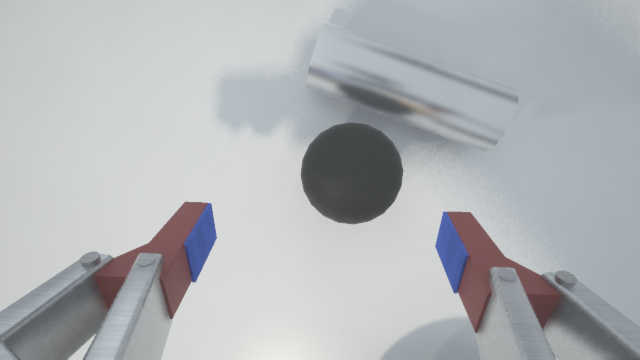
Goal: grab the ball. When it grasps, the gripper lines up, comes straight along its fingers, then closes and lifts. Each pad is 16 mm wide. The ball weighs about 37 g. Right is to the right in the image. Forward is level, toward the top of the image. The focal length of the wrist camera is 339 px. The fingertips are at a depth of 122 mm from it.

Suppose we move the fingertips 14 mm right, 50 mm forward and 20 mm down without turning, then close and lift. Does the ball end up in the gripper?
No

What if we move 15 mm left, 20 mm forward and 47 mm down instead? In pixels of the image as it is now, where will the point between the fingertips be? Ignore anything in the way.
(295, 174)

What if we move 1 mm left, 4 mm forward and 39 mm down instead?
(325, 207)
